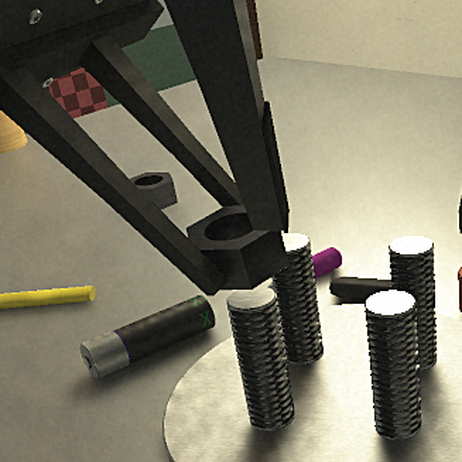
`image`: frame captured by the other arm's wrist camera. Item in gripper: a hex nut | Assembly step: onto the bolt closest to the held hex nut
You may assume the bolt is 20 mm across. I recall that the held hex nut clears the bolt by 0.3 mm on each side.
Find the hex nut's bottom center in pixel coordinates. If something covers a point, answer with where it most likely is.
[243, 266]

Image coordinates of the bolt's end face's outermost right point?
[274, 293]

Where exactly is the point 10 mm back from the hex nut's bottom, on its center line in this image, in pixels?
[236, 243]

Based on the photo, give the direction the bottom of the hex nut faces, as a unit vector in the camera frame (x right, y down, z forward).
[0.16, 0.78, 0.61]

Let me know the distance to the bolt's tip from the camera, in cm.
30.5 cm

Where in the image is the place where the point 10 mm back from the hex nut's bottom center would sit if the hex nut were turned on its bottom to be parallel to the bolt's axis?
[239, 242]

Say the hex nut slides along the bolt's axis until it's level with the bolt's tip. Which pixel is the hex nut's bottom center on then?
[249, 298]

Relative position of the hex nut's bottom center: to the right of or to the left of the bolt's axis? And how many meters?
0.0007 m left

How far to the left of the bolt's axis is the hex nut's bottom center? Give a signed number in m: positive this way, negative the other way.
+0.0007

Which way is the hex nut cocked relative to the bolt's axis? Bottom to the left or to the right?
Right

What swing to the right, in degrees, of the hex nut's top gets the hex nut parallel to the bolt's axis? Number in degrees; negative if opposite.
+6.1
